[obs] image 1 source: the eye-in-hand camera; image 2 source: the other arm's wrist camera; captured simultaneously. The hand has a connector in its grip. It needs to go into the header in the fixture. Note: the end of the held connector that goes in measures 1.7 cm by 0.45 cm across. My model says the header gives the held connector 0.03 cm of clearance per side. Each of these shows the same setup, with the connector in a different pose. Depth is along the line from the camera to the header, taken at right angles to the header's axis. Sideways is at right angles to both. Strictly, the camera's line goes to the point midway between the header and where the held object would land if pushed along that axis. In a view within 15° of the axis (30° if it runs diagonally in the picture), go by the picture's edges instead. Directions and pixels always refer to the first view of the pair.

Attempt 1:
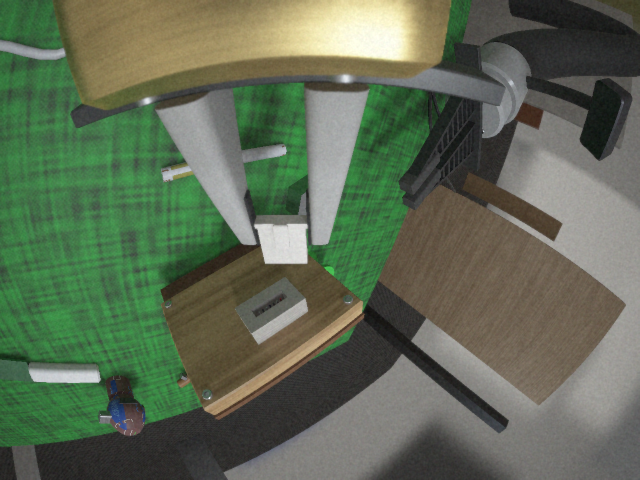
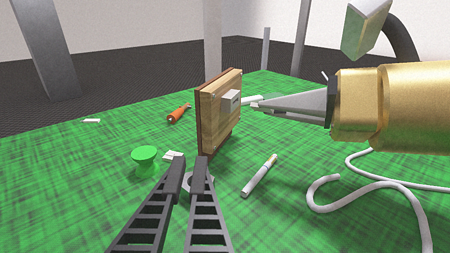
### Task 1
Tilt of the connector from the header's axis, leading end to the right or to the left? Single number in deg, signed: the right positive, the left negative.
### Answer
-3

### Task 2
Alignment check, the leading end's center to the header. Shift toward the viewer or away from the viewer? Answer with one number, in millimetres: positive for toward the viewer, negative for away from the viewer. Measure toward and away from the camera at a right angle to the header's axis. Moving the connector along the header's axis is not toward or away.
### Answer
0.9

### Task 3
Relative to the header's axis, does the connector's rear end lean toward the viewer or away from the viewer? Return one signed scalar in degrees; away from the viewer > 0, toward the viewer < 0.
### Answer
-3

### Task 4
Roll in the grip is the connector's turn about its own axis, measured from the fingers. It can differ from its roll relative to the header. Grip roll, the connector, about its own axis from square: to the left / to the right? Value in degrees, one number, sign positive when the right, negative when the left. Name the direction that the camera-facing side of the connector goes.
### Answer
0

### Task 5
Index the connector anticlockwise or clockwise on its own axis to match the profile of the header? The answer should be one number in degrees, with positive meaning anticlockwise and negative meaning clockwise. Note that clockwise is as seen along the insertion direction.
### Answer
39

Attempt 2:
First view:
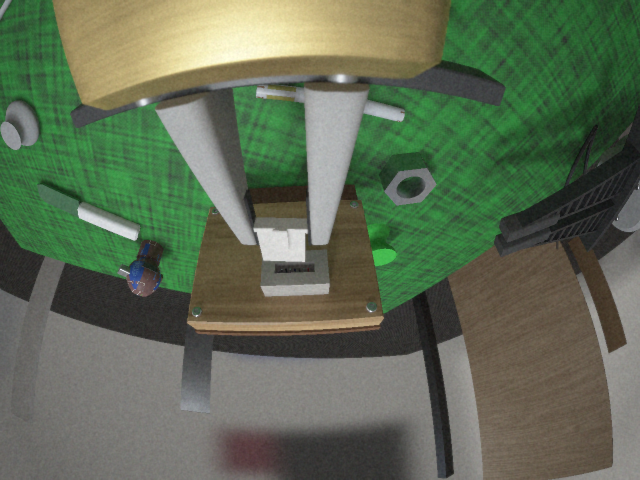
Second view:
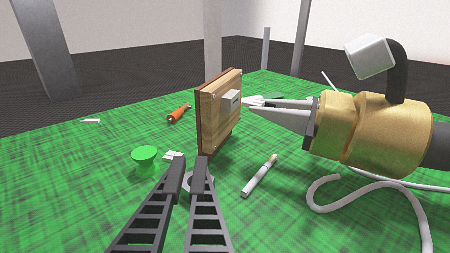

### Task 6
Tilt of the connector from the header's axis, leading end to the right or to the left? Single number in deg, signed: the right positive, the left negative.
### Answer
-2

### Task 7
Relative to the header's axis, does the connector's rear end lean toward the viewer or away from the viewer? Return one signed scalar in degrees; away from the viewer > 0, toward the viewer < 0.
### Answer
2

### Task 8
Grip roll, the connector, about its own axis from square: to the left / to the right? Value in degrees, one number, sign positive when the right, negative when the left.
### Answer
0

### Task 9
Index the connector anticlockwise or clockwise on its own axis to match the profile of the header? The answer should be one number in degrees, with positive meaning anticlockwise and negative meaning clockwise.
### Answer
3

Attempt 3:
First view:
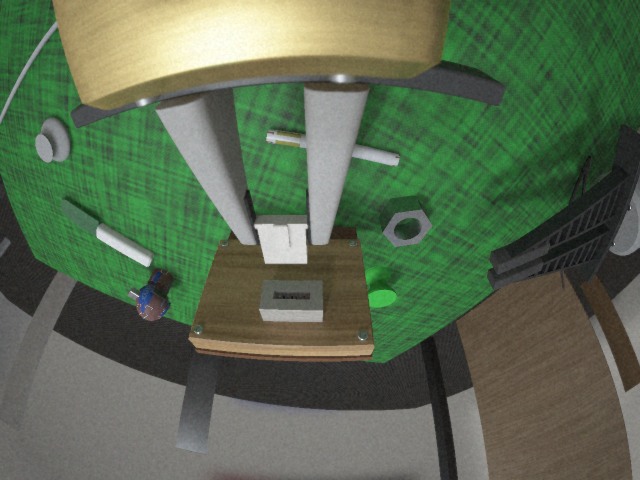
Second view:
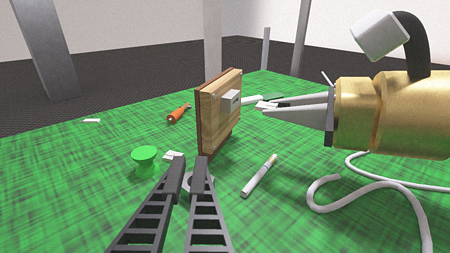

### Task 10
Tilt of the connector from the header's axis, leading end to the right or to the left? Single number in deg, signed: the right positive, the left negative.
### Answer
0

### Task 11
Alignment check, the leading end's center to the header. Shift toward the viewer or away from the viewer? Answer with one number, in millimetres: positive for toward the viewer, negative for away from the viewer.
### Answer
0.0

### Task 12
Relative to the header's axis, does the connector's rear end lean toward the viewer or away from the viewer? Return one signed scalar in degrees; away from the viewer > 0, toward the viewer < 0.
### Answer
0

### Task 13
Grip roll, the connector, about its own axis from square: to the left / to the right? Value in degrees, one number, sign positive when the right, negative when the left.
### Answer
0

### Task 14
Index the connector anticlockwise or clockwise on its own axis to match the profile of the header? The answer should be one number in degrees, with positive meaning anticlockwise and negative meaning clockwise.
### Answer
0

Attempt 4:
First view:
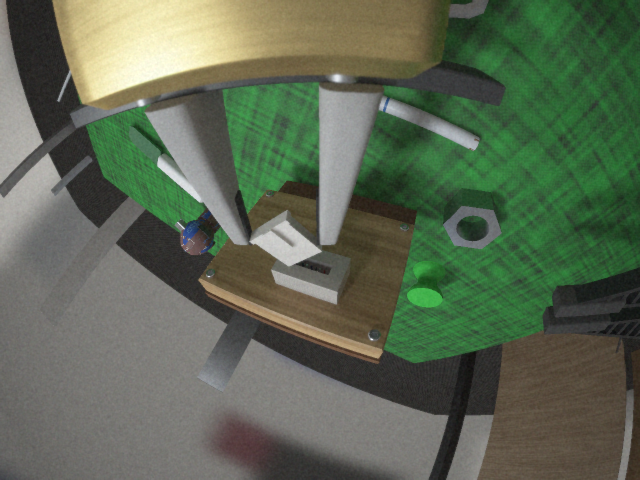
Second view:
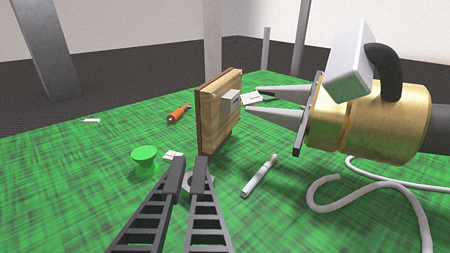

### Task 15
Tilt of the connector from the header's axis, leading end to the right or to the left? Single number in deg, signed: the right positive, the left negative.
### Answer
34

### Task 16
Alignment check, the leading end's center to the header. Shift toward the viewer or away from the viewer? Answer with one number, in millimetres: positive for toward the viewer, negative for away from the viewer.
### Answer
-0.1

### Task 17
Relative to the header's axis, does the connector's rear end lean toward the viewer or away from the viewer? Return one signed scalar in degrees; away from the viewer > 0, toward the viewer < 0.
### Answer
6

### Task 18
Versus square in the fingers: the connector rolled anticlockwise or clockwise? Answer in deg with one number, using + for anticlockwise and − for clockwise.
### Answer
0

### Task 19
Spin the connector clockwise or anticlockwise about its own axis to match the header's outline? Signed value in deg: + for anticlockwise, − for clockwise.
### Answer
-22

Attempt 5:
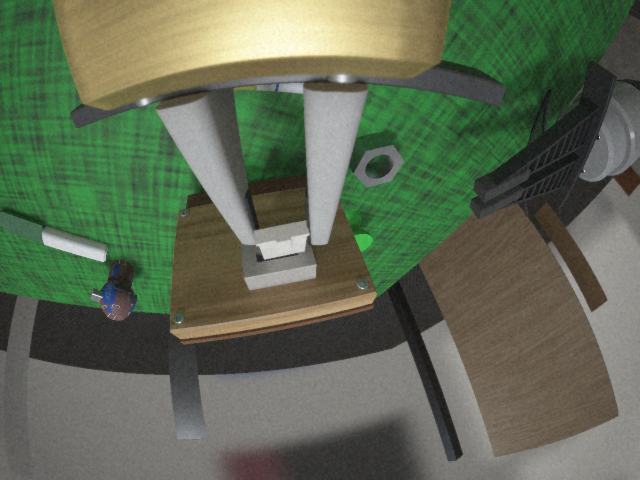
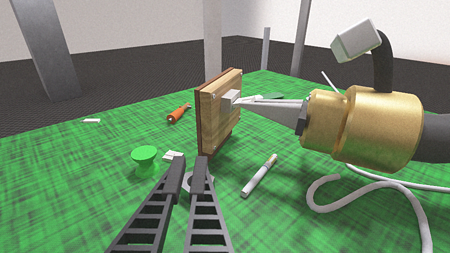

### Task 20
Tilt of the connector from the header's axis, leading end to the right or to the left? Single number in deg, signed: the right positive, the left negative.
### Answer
0

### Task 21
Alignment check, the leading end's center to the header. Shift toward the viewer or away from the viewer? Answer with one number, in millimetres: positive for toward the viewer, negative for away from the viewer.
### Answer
0.5

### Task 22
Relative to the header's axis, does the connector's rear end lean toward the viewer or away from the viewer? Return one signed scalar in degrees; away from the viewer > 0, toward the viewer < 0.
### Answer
-17

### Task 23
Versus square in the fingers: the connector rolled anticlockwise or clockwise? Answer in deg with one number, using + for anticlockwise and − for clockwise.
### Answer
14

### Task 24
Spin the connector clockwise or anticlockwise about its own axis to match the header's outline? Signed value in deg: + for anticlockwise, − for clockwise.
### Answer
-1
